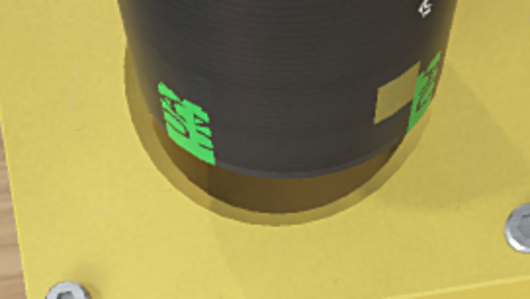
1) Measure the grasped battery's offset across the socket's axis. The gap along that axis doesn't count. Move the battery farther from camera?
Yes
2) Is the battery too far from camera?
No
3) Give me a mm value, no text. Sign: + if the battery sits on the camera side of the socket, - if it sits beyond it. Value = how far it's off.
3
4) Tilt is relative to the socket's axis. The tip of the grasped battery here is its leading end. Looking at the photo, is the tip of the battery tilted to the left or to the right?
To the left.
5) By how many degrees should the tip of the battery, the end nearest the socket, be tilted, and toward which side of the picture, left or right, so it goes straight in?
8.7° to the right
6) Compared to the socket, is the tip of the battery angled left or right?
Left.
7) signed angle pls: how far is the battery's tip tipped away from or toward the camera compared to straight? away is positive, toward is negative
-19.3°
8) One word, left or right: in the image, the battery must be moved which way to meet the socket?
left
